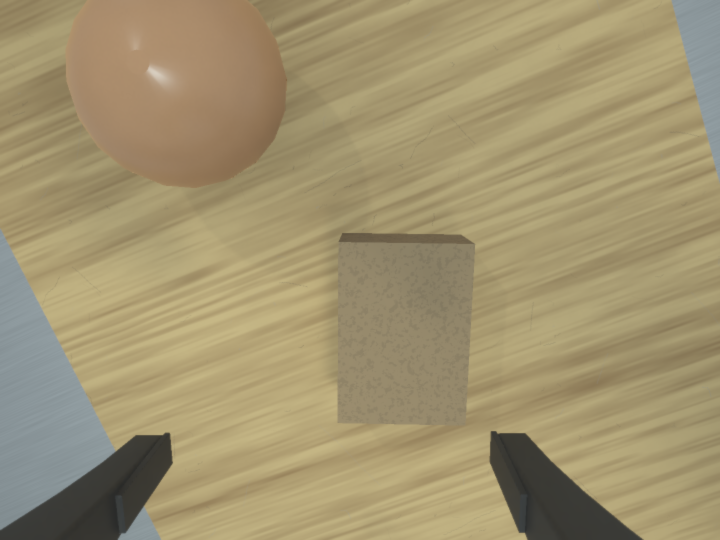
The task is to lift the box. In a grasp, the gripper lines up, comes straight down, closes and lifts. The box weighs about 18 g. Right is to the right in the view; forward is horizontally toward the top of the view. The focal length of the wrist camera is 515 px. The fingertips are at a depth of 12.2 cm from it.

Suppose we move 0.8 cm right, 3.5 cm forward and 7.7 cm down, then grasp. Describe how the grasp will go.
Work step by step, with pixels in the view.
Open fingertips: (265, 252) and (468, 250)
Their height above the table: 0.4 cm
Way in: clear.
The fingers overlap it by 2.2 cm from their tips.
Width at the pads: 4.5 cm
Once gripped, the pads press on it about 5° from head-on.
Weight: about 18 g
Center of mass: (401, 325), 2.6 cm horizontally from the middle of where it's gripped
The pads can hold that.
Answer: It's held firmly, and lifts cleanly.

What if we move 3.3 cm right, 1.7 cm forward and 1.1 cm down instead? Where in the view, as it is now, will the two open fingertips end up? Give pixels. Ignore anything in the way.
(315, 362) and (618, 359)

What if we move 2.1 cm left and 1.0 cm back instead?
(88, 483) and (399, 482)
